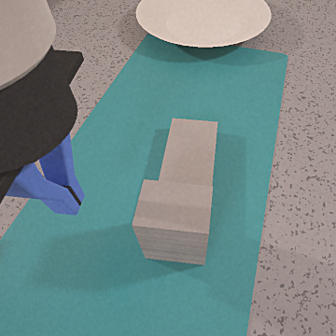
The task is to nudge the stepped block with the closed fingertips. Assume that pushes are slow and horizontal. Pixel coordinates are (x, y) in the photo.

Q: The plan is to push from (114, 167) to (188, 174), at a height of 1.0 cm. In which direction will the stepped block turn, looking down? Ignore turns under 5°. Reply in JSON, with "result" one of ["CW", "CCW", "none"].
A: {"result": "CW"}
